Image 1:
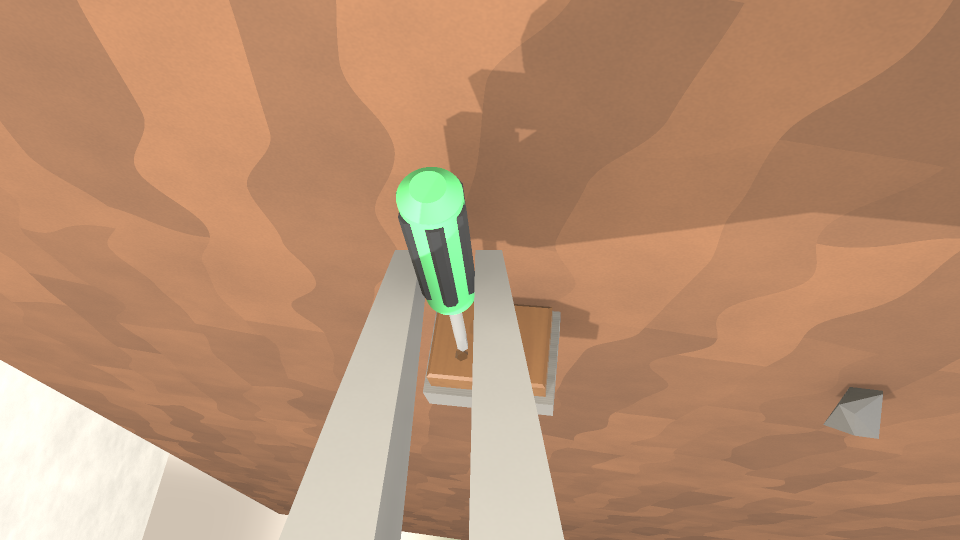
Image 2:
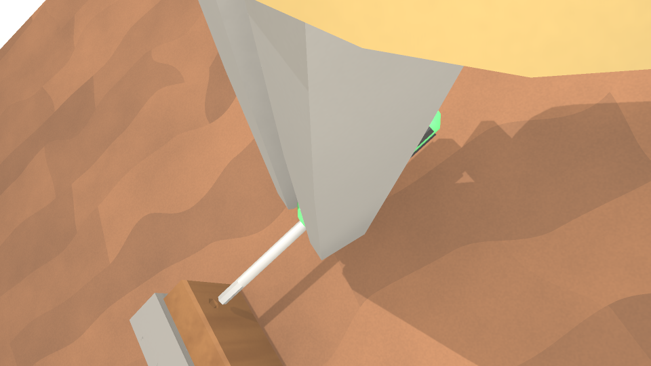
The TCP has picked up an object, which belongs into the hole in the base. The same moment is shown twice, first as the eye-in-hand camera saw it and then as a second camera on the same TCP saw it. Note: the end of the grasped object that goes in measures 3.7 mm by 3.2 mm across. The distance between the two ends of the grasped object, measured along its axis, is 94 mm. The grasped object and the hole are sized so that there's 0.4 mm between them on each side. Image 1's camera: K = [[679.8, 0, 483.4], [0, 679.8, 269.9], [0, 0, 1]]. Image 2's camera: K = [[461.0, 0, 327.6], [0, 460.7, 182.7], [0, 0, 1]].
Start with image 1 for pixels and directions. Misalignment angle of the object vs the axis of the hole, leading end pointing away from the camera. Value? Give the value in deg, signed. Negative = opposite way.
1
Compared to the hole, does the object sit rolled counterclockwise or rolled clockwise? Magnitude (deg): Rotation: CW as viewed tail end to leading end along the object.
counterclockwise, 7 deg
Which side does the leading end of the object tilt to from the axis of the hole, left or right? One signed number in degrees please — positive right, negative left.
-2
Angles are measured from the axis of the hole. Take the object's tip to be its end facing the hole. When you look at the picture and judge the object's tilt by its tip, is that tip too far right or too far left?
The tip is too far left.
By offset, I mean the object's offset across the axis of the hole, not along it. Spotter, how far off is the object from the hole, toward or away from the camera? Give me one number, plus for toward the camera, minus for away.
-1.8 mm
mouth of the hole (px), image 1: (461, 354)
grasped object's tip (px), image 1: (462, 346)
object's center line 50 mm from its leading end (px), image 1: (448, 281)
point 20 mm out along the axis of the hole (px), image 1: (453, 332)
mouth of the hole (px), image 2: (213, 303)
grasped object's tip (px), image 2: (221, 300)
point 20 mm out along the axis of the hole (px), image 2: (252, 263)
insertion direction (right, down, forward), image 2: [-0.69, 0.70, 0.18]
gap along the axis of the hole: 1.7 mm
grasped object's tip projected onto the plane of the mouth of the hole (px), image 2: (218, 304)
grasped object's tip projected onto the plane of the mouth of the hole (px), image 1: (463, 348)
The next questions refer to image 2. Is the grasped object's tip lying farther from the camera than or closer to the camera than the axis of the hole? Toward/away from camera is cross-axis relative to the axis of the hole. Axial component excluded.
farther
